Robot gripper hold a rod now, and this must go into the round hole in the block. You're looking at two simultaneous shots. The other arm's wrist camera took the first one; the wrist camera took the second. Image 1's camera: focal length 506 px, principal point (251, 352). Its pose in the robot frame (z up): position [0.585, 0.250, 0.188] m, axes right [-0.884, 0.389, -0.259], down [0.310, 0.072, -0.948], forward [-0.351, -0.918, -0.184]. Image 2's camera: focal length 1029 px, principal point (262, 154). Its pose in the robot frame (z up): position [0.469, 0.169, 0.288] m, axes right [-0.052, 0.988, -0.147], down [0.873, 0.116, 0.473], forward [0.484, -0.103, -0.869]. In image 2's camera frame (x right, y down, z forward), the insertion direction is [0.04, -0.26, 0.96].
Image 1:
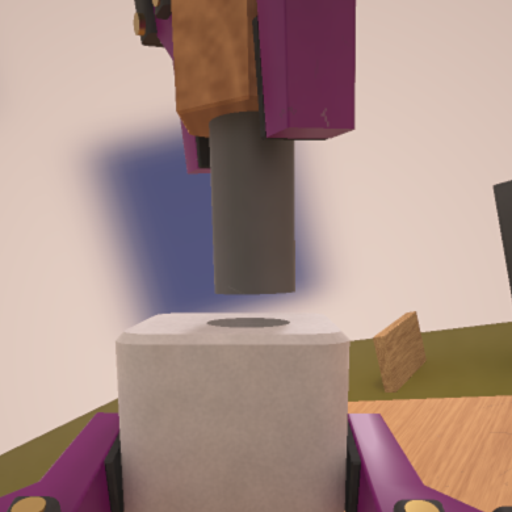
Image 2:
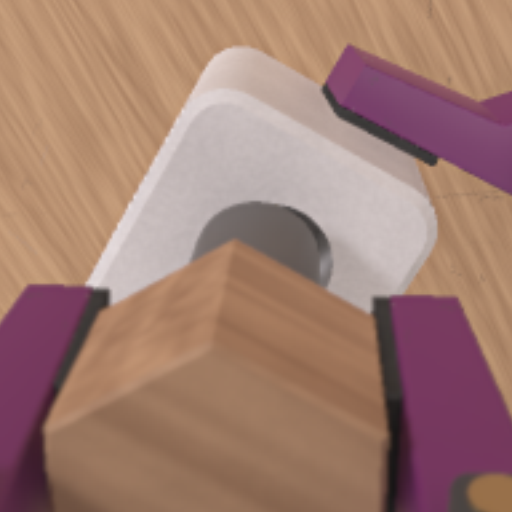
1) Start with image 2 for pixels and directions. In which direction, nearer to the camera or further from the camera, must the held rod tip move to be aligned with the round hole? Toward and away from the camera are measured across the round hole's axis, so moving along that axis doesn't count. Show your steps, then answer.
Image 2: tip at (256, 261), round hole at (270, 263)
Image 1: tip at (254, 292), round hole at (248, 322)
Let g be the gap along the axis, d the offset away from image 2's camera, and s the offset to the right in image 2
s ≈ -1.9 mm
In image 2 it looks 0.0 mm out along the axis: 0.36 g + 0.93 d + 0.02 s = 0.0
In image 1 it looks 6.1 mm out along the axis: 0.99 g - 0.04 d - 0.11 s = 6.1
Solving: g = 5.9 mm, d = -2.2 mm
Final answer: further

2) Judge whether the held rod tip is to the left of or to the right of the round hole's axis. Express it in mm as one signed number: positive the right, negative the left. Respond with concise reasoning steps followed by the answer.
Tip at (256, 261), round hole at (270, 263)
Gap along the axis ≈ 5.8 mm
Pushed straight in, it lands at (258, 246)
Its miss has a component of 13.9 px to the left
Scale that way ≈ 7.46 px/mm
Offset = 13.9 / 7.46 = 1.9 mm
Final answer: -1.9

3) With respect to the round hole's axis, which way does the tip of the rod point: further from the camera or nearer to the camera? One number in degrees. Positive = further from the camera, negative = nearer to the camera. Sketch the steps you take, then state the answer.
If it were straight, the rod would be seen about 21° from end-on
It's seen about 22° from end-on
Its tail end leans 22 - 21 = 1° further from the camera, so its tip points nearer to the camera
Final answer: -1
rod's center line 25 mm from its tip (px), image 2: (242, 350)
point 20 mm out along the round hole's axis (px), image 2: (265, 326)
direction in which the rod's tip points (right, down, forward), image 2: [0.05, -0.27, 0.96]
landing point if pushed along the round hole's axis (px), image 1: (255, 320)

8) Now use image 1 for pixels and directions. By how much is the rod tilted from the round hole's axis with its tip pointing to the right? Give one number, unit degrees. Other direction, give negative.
1

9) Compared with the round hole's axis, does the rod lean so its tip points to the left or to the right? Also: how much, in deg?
right, 1°

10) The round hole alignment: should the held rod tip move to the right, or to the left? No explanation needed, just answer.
left

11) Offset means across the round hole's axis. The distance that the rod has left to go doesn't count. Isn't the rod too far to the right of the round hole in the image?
Yes

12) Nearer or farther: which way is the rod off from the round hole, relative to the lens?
Farther
